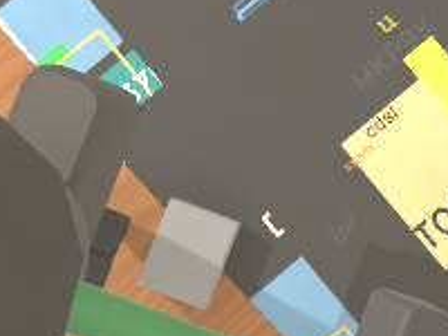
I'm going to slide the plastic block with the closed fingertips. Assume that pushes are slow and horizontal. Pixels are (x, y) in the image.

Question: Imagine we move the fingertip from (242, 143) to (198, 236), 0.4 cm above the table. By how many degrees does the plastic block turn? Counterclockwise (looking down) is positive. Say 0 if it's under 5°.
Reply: 0
